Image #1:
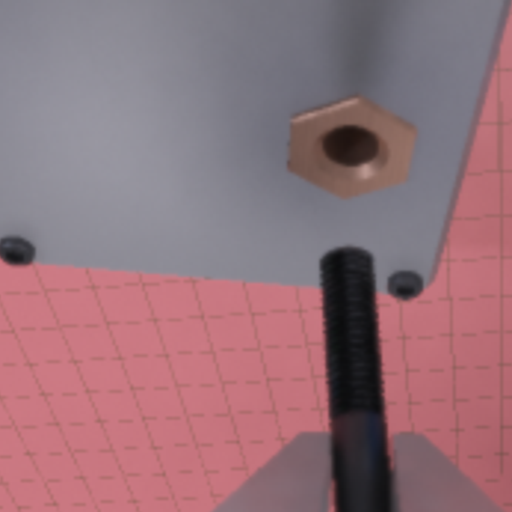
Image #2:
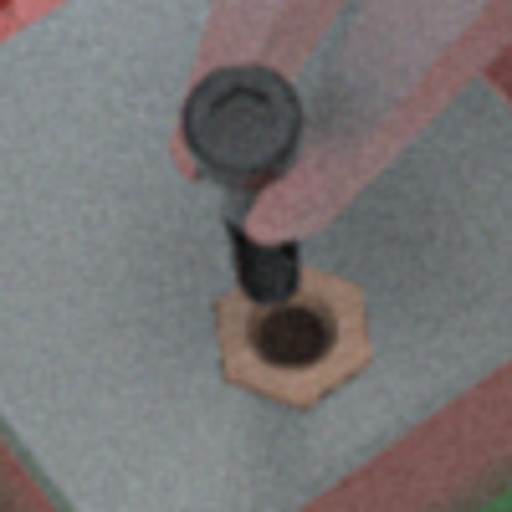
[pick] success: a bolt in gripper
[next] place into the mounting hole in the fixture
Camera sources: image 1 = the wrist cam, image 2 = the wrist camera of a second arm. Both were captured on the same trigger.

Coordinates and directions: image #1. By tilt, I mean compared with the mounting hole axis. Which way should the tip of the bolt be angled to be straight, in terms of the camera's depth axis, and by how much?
Away from the camera, 7°

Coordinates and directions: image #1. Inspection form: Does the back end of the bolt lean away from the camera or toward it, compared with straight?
The back end leans 7° away from the camera.

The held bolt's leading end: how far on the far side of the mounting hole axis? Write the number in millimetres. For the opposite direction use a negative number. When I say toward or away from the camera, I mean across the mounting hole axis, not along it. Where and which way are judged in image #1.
3.0

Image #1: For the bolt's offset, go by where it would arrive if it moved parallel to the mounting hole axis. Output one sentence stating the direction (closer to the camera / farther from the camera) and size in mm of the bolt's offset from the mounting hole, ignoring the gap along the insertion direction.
The bolt is 3.0 mm farther from the camera.
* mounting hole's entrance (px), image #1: (350, 153)
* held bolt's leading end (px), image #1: (346, 260)
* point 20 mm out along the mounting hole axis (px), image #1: (346, 259)
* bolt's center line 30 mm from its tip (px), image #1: (360, 456)
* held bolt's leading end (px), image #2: (269, 276)
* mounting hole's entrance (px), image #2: (292, 329)
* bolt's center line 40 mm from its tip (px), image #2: (246, 146)
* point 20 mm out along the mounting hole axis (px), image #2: (287, 251)
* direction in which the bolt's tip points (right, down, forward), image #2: [0.15, 0.41, 0.90]
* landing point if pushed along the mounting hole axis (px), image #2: (274, 344)
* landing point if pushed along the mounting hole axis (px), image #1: (350, 167)
